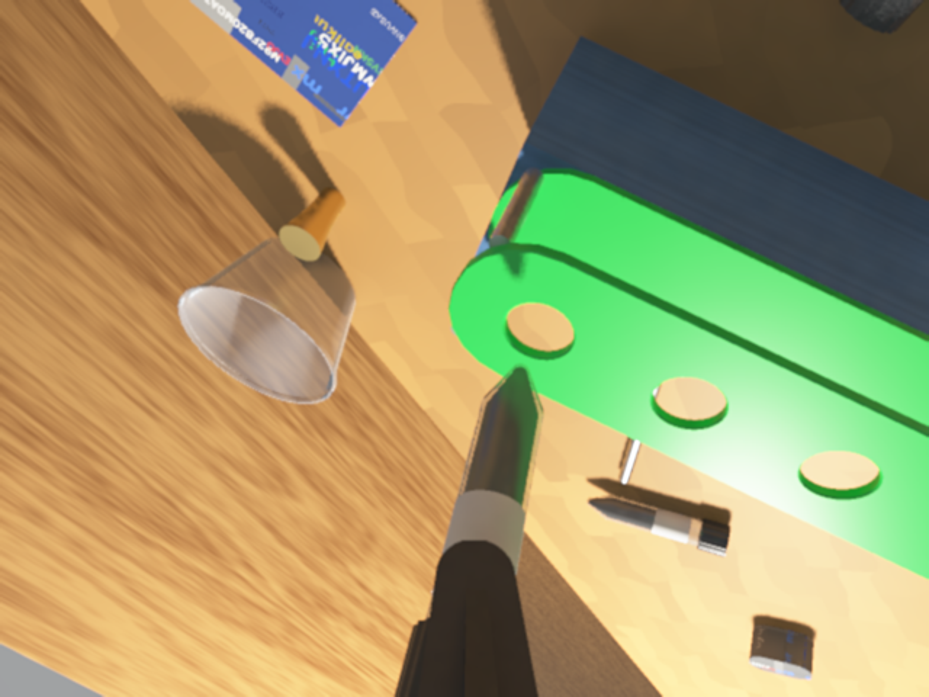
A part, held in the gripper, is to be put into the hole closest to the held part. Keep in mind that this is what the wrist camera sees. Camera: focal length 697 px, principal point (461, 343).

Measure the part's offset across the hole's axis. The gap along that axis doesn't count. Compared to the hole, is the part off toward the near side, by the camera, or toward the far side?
Toward the far side, 2.1 mm.
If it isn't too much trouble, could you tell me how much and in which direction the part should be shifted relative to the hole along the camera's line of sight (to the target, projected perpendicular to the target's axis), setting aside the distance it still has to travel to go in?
2.1 mm toward the camera
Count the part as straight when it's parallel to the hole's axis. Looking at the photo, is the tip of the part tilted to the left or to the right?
To the left.
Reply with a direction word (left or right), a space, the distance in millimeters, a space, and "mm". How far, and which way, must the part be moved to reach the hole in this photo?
right 0.7 mm
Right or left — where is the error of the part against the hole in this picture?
Left
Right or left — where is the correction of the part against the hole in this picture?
Right
